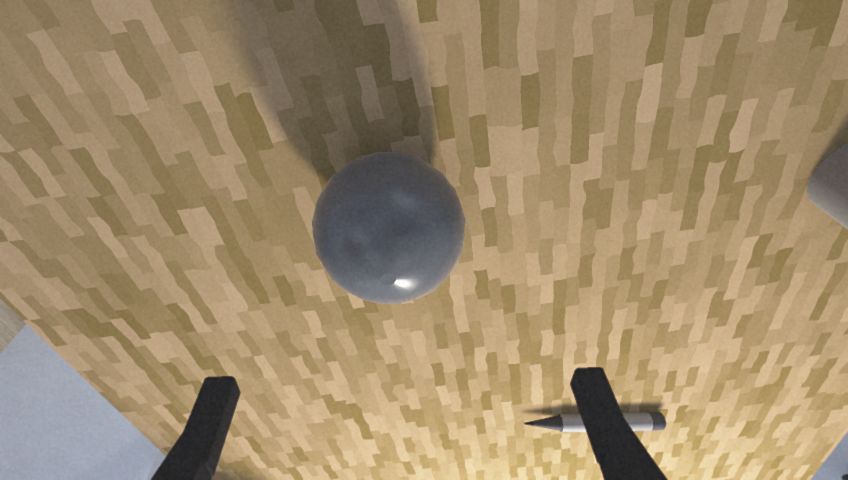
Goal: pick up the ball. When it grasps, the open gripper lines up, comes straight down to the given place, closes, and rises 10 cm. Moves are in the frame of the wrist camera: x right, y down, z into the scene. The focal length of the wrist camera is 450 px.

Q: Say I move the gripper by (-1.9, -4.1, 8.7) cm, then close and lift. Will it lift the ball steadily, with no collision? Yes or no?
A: Yes
